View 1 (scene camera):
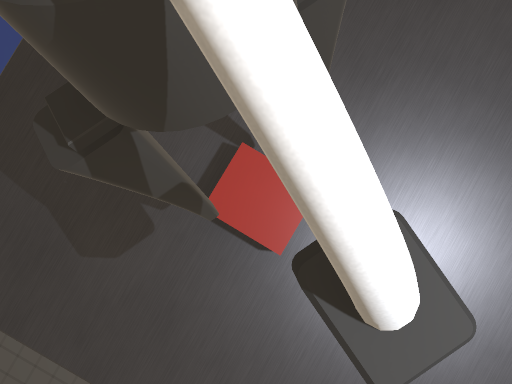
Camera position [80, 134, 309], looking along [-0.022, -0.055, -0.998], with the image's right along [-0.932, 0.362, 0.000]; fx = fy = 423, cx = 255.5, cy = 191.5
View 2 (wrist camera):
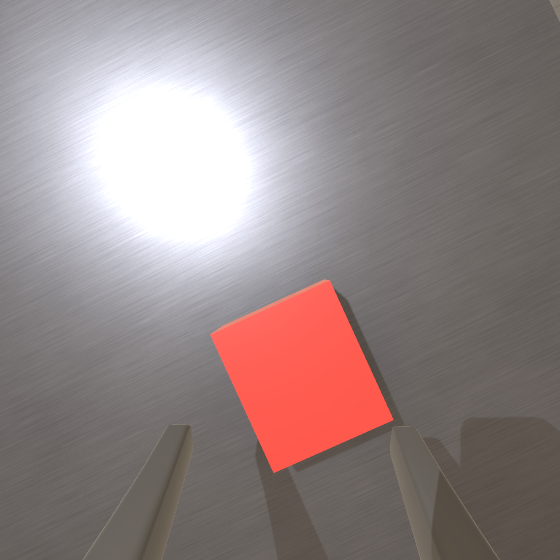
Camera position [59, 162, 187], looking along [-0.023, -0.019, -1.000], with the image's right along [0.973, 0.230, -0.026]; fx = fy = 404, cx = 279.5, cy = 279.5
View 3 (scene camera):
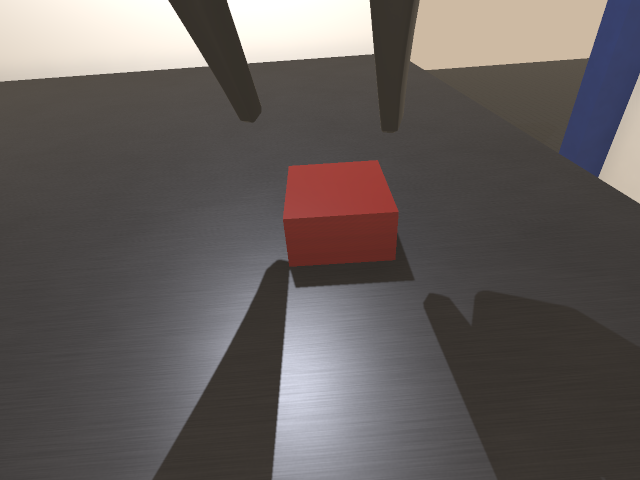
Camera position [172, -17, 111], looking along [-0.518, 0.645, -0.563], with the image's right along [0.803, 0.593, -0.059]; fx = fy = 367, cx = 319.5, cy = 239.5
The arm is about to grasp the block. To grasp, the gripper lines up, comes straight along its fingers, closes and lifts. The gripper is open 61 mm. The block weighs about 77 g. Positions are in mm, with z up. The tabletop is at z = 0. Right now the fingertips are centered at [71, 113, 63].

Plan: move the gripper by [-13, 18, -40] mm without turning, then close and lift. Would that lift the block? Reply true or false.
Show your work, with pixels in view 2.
Open fingertips: [194, 348] and [344, 348]
Their height above the table: 23 mm
Way in: a finger hits the block at [356, 365].
Answer: false

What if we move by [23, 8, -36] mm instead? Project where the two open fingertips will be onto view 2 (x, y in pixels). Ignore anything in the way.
[275, 393] and [430, 394]

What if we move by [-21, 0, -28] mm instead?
[156, 394] and [317, 395]

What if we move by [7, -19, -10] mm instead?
[207, 484] and [391, 487]

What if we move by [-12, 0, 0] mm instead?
[155, 427] and [353, 429]

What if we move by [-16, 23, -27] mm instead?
[182, 339] and [346, 340]

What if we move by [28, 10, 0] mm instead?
[288, 427] and [489, 429]

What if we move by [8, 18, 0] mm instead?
[230, 387] and [430, 389]

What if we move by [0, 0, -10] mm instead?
[199, 425] and [383, 427]
